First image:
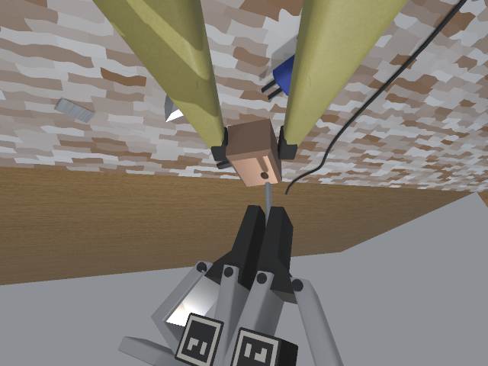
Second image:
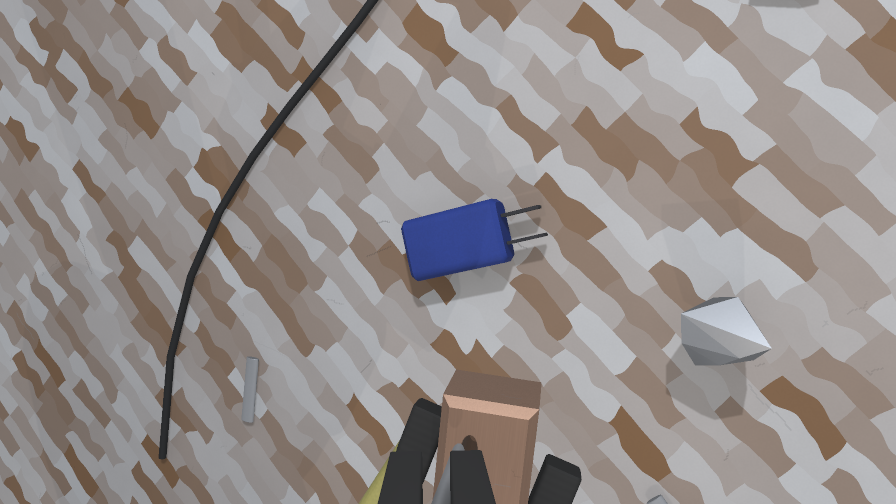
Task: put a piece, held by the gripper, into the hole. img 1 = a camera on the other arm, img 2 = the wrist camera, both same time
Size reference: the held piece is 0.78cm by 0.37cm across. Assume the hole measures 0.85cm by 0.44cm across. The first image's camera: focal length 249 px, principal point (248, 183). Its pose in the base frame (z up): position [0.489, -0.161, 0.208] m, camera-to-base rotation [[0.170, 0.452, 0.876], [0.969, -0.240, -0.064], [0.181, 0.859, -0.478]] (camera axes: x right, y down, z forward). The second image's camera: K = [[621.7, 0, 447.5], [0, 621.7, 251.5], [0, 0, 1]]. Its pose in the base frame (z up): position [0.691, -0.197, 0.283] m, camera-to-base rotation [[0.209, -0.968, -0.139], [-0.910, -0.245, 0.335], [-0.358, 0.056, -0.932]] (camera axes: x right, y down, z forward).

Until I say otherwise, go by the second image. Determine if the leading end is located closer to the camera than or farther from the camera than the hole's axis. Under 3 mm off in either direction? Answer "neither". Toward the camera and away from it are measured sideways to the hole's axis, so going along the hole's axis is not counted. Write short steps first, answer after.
The second image: leading end at (457, 457), hole at (468, 451)
The first image: leading end at (268, 184), hole at (264, 175)
Let g be the gap along the axis, d the offset away from the second image's camera, and s the offset to the right in the second image
s ≈ -2.1 mm
In the second image it looks 2.4 mm out along the axis: 0.44 g + 0.9 d + 0.01 s = 2.4
In the first image it looks 5.3 mm out along the axis: 0.87 g - 0.5 d + 0.01 s = 5.3
Solving: g = 6.0 mm, d = -0.2 mm
Answer: neither
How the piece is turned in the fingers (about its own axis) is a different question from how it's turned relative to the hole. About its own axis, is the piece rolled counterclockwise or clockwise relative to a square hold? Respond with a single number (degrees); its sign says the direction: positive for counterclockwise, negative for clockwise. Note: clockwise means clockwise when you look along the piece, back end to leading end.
-8
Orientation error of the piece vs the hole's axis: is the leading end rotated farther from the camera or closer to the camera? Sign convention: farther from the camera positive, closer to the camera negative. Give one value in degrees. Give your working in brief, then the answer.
If it were straight, the piece would be seen about 27° from end-on
It's seen about 27° from end-on
Its back end leans 27 - 27 = 0°
Answer: 0
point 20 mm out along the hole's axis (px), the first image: (265, 206)
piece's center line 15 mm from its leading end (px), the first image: (268, 208)
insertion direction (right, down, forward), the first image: [0.02, -0.88, 0.47]
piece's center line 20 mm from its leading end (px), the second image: (443, 497)
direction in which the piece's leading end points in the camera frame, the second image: [0.17, -0.12, 0.98]
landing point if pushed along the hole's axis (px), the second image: (461, 447)
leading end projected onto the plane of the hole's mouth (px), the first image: (268, 175)
